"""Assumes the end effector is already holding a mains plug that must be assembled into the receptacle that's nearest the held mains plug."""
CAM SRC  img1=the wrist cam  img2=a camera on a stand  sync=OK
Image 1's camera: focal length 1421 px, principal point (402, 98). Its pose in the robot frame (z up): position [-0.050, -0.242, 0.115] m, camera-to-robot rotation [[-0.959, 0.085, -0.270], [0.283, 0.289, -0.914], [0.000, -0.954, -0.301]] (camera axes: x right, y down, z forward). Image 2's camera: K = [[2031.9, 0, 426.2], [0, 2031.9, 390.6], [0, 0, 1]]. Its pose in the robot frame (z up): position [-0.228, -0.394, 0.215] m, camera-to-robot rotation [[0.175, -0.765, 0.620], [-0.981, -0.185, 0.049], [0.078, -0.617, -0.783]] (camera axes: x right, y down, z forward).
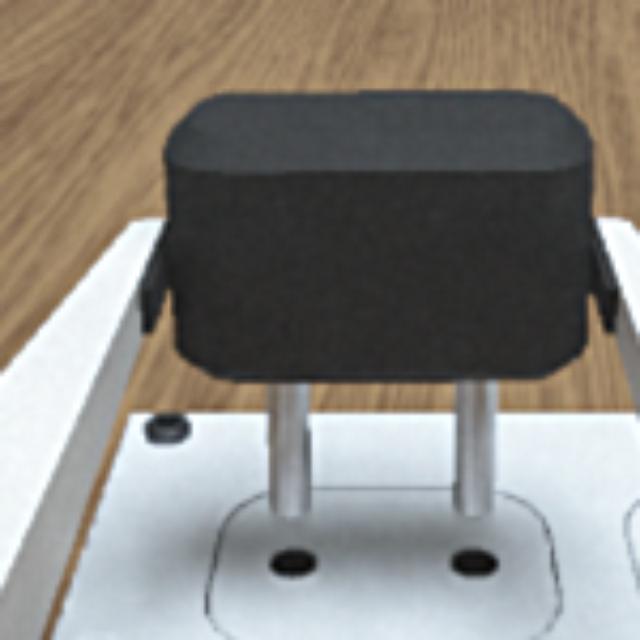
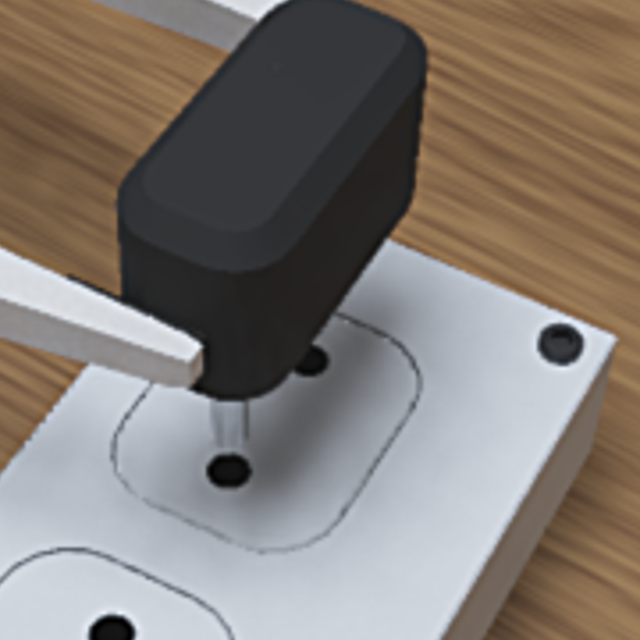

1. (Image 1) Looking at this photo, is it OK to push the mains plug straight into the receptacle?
Yes. It's lined up and straight, so push it straight in.
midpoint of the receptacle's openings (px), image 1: (384, 563)
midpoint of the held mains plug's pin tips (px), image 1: (382, 509)
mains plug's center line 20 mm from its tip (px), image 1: (381, 335)
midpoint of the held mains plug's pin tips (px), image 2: (270, 379)
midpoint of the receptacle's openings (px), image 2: (269, 414)
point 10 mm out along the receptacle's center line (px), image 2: (270, 361)
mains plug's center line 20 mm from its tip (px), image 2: (274, 263)
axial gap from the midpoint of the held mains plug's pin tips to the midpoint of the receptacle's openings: 6.6 mm
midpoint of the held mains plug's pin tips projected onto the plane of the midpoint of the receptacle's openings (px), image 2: (269, 413)
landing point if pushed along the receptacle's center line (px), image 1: (383, 563)
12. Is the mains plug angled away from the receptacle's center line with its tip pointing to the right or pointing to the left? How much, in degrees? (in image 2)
0 degrees
